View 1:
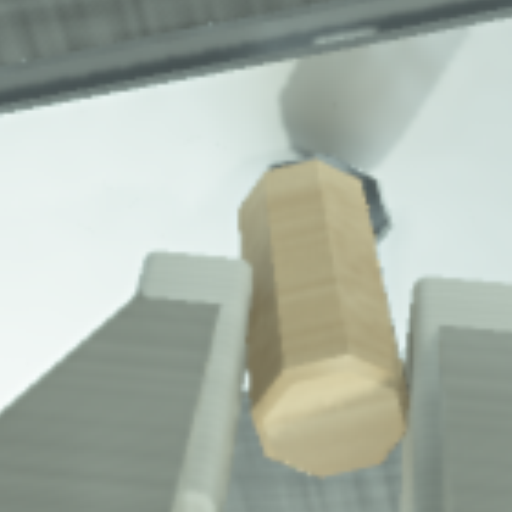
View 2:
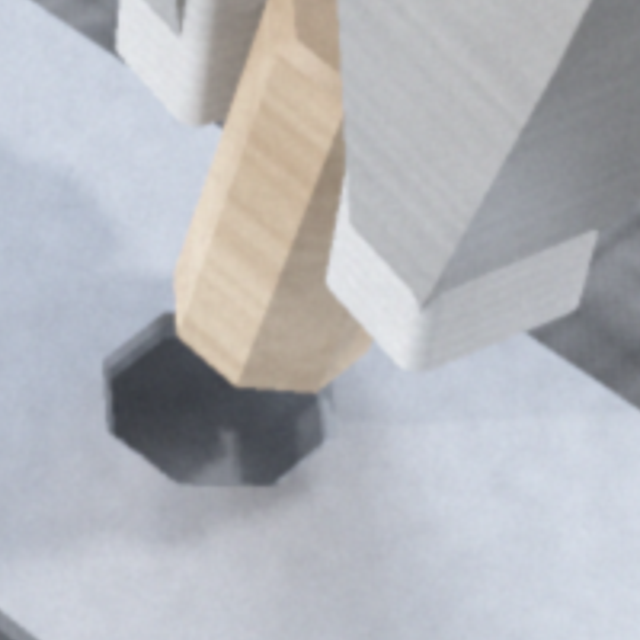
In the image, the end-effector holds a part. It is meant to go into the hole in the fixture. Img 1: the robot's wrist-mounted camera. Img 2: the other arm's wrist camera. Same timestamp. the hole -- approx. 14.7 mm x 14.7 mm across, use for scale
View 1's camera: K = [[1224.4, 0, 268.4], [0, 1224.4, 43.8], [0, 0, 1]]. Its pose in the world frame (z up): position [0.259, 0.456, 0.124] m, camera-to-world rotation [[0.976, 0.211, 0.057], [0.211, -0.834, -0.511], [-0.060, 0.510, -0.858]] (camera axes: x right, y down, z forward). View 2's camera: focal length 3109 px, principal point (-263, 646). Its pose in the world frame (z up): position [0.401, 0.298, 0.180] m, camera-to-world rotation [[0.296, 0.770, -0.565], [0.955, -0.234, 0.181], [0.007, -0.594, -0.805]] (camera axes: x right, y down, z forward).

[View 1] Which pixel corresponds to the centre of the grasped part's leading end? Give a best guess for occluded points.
(303, 210)
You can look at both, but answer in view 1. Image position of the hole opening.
(316, 215)
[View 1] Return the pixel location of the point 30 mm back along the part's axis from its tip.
(334, 425)
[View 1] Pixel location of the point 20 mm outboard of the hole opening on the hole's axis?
(311, 347)
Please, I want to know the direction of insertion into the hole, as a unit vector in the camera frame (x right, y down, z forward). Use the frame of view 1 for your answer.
[0.06, -0.51, 0.86]
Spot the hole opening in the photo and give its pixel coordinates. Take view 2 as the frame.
(218, 397)
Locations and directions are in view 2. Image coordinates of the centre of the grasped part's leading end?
(267, 319)
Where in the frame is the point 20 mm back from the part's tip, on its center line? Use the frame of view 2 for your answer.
(343, 127)
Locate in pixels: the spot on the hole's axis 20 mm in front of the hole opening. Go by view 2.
(260, 191)
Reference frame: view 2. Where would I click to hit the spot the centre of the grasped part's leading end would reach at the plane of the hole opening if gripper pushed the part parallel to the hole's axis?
(258, 362)
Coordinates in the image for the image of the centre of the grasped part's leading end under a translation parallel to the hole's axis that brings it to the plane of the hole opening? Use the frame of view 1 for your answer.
(305, 184)
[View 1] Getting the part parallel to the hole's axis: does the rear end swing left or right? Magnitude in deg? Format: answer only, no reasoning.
Left, 7°
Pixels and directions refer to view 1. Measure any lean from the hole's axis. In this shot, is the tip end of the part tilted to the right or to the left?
It's tilted to the left.
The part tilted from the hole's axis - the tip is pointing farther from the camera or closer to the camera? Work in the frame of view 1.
Farther
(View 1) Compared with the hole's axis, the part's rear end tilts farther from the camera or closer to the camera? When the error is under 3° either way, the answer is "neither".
neither
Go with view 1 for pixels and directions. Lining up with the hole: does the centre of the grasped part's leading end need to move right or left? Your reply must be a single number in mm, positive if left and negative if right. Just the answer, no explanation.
-1
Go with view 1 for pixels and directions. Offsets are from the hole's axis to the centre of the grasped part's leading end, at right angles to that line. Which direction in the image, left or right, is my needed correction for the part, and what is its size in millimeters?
Right, 1 mm
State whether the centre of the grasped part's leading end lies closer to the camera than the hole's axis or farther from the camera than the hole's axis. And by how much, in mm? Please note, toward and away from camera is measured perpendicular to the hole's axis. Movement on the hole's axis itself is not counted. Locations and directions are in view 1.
Closer, 4 mm
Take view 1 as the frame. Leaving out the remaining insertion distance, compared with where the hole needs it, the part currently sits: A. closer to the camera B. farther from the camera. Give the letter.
A
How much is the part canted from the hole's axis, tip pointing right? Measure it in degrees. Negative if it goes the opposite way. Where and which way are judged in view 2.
-6
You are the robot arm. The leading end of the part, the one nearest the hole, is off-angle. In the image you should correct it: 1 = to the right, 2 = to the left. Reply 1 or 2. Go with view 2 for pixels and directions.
1
